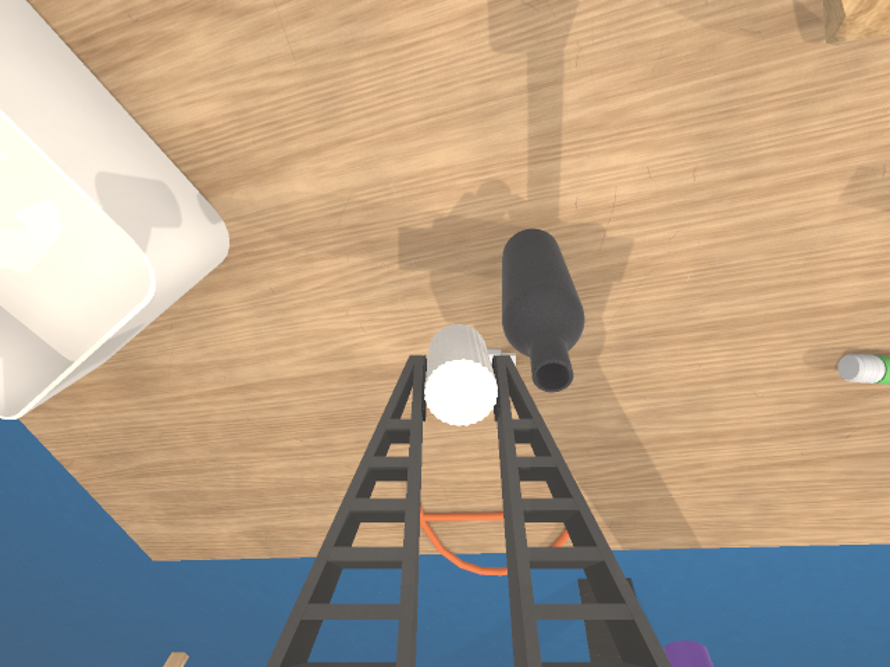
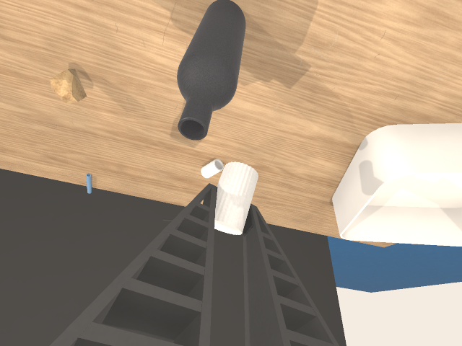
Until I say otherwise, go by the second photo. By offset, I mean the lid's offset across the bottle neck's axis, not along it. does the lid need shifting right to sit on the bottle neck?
no

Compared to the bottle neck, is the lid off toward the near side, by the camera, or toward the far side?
Toward the far side, 18.0 mm.

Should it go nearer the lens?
Yes

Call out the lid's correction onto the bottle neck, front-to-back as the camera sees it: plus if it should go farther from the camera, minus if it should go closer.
-18.0 mm

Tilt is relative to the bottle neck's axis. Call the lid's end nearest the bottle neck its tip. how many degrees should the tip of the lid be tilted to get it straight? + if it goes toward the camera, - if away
-9°

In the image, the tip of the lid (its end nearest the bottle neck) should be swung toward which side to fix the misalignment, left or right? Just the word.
left

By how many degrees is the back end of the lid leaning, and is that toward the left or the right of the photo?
10°, toward the left.

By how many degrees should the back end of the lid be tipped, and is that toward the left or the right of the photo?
10°, toward the right.
